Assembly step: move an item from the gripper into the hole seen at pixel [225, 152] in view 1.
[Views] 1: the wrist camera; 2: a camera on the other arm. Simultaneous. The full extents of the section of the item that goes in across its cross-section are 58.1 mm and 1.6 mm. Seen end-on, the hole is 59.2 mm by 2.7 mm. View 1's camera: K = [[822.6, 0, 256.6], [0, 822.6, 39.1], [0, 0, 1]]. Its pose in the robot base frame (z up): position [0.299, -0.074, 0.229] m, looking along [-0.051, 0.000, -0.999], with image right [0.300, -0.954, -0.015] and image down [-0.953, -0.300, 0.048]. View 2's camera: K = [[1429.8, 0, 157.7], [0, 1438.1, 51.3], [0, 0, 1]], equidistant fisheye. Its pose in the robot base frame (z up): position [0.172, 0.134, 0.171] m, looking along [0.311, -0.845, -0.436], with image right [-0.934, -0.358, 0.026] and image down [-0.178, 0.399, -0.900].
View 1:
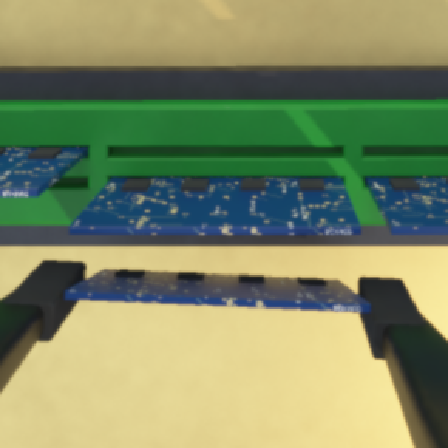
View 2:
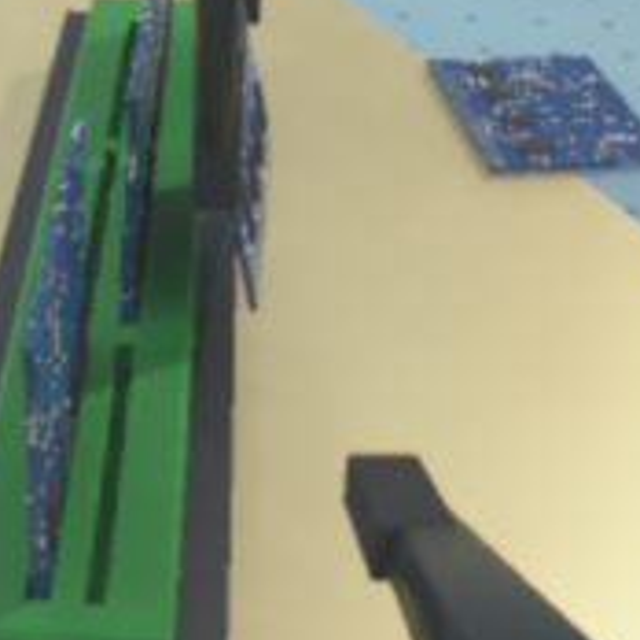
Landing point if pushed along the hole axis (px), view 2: x=261, y=239
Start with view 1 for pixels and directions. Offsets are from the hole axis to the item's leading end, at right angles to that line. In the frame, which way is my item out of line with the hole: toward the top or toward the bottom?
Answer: bottom
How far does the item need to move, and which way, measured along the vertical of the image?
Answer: 30.6 mm toward the top
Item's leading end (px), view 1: x=221, y=277
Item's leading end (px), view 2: x=262, y=224
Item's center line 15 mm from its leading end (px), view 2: x=248, y=153
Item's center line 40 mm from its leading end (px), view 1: x=219, y=296
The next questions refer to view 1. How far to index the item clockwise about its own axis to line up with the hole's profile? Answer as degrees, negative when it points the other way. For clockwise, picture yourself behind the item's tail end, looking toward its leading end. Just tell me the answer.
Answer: -3
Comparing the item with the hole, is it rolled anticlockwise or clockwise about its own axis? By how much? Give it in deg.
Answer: Clockwise, 3°
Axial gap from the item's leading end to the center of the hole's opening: 3.3 mm
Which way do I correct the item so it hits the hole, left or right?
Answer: right
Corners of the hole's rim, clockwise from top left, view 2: x=106, y=149, x=118, y=150, x=91, y=321, x=75, y=320
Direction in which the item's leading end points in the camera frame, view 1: [-0.03, 0.19, 0.98]
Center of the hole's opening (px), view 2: x=99, y=227
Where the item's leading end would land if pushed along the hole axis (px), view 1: x=222, y=272
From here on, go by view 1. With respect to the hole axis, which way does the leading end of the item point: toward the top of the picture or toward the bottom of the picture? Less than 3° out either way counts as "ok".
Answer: Down
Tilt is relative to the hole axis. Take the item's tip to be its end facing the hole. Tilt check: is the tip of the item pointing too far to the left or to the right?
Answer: left
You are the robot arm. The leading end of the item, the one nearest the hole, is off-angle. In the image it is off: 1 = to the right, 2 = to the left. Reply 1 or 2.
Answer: 2
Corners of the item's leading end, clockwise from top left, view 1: x=107, y=268, x=334, y=278, x=334, y=285, x=107, y=275
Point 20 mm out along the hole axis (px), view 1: x=221, y=168
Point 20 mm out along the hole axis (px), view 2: x=99, y=134
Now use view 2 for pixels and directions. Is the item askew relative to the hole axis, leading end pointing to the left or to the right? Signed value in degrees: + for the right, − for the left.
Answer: 13
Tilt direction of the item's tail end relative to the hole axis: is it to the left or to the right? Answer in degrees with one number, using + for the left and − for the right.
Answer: 13
